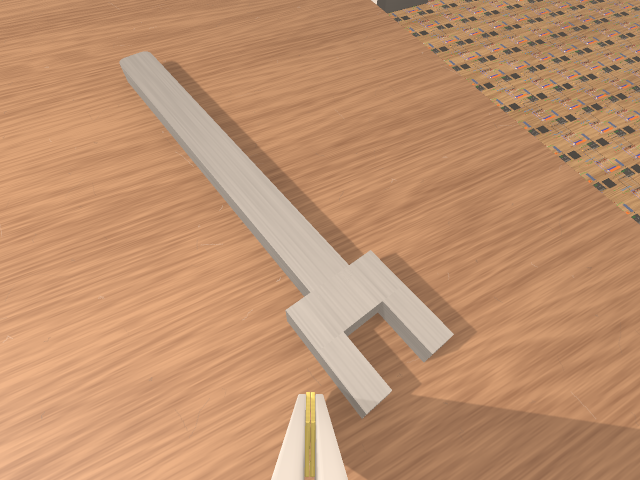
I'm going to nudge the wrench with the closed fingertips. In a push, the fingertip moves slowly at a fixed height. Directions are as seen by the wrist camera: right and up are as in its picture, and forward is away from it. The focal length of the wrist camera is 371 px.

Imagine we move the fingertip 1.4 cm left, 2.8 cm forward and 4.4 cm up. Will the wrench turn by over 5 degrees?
No

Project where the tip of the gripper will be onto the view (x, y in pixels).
(277, 274)
